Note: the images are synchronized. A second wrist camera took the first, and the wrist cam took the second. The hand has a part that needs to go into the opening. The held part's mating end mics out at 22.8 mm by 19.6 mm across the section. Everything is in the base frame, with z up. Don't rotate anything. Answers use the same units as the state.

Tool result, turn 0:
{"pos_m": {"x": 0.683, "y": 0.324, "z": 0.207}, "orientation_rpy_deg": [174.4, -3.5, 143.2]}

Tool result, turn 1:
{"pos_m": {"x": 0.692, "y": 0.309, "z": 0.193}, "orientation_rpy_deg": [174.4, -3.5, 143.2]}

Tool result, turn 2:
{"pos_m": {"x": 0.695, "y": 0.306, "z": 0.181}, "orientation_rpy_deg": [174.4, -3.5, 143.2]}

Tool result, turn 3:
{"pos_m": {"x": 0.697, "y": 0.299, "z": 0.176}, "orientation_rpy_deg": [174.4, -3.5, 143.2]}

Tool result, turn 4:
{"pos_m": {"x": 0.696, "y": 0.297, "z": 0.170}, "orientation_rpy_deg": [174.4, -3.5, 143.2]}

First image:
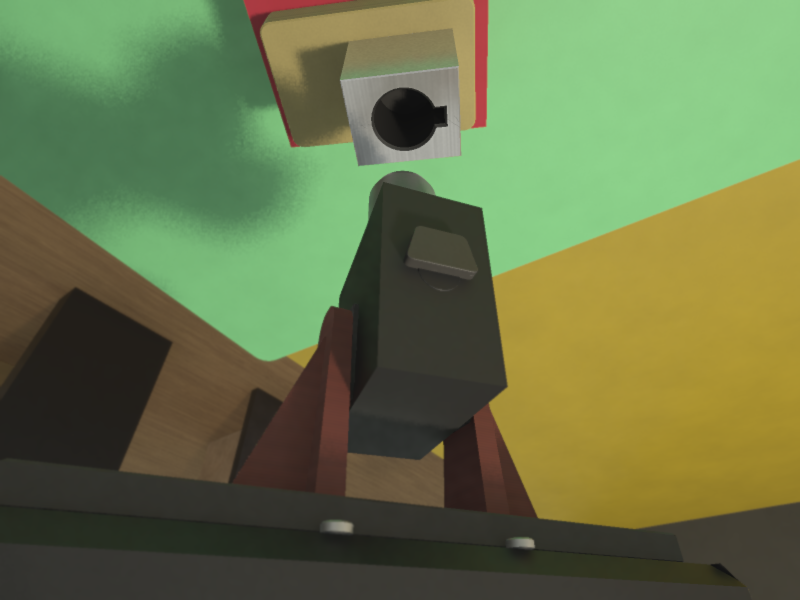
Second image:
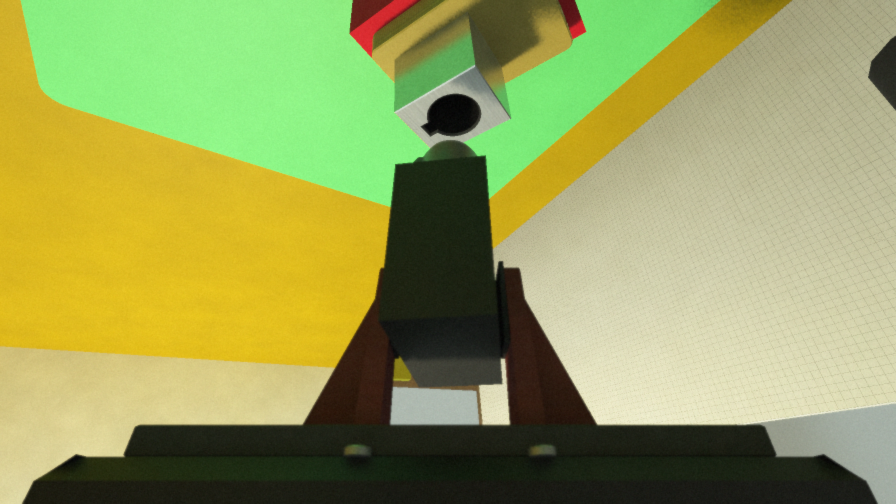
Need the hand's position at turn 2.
{"x": 0.695, "y": 0.306, "z": 0.181}
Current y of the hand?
0.297 m
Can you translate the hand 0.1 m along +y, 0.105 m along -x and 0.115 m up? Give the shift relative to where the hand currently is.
{"x": -0.105, "y": 0.100, "z": 0.115}
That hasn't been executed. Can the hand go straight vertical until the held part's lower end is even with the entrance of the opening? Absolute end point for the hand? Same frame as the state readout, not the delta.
{"x": 0.696, "y": 0.297, "z": 0.141}
